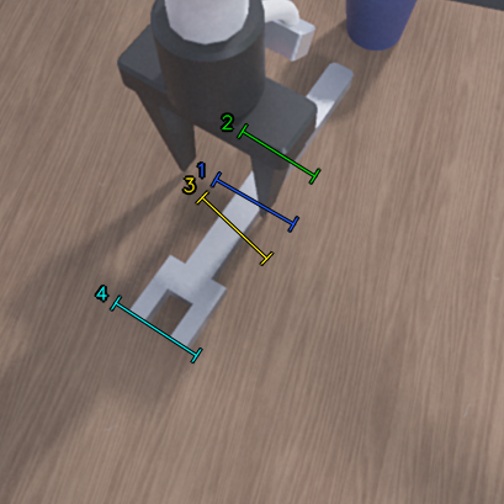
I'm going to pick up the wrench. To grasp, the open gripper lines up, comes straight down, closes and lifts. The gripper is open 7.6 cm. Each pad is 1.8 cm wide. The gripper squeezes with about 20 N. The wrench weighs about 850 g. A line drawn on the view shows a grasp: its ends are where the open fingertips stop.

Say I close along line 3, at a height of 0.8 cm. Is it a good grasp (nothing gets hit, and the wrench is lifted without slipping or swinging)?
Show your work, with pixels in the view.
Open fingertips: (202, 197) and (266, 258)
Way in: clear.
The fingers overlap it by 0.6 cm from their tips.
Width at the pads: 2.8 cm
Once gripped, the pads press on it about 15° from head-on.
Weight: about 850 g
Center of mass: (250, 202), 2.6 cm horizontally from the middle of where it's gripped
That's more twist than the pads can resist.
Answer: No
